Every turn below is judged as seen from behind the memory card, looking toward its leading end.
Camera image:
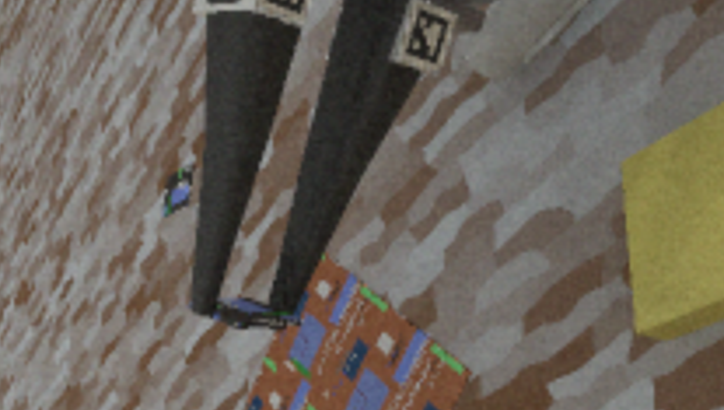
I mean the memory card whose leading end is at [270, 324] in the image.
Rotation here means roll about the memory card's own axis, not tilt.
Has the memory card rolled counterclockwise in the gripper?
no
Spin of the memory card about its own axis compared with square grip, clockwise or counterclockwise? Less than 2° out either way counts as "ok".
clockwise
